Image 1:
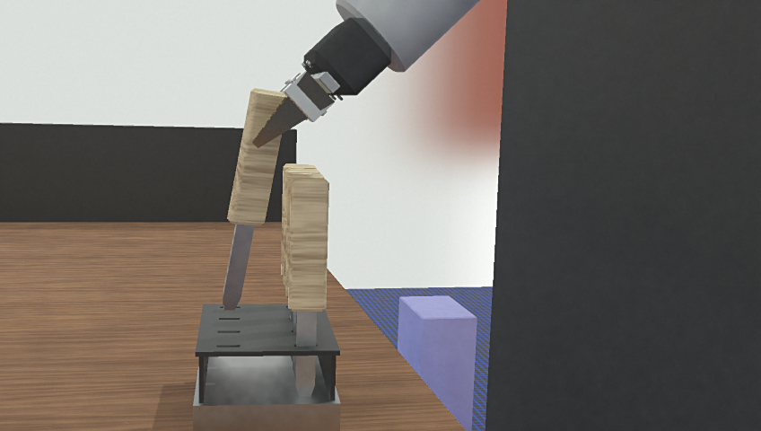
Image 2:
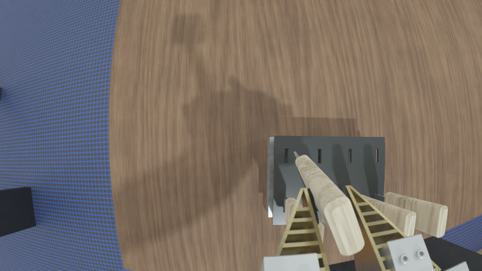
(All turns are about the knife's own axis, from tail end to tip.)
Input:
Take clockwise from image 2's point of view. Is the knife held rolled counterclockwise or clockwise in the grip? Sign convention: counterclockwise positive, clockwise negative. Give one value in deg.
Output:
+26

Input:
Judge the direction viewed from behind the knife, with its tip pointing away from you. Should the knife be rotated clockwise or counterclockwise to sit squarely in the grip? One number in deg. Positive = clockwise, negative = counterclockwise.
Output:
+26

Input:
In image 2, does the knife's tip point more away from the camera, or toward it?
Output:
away
